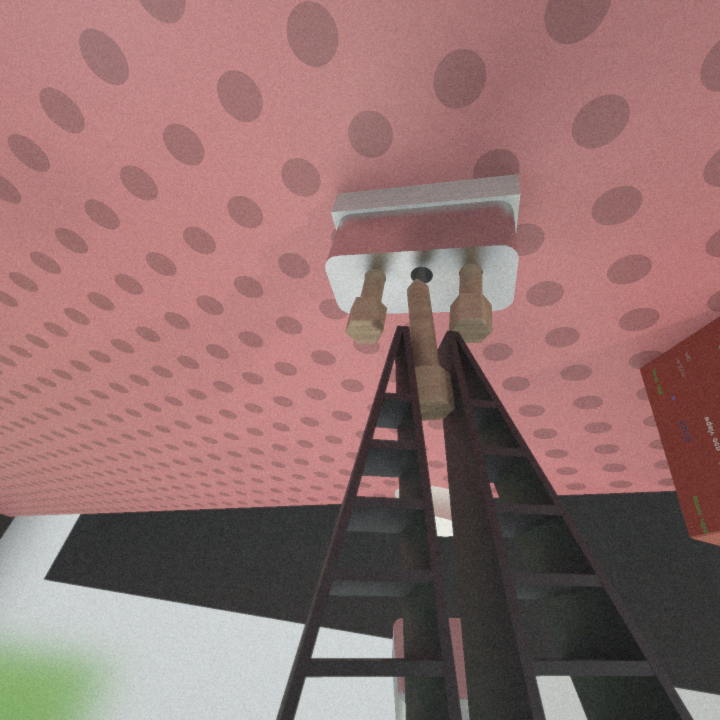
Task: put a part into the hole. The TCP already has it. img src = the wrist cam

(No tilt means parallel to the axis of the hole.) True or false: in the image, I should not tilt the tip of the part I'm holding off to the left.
True

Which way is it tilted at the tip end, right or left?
left

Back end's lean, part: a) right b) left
a

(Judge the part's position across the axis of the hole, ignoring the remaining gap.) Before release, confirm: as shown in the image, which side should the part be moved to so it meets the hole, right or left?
Right

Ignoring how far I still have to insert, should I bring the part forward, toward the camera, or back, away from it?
I should bring it back.
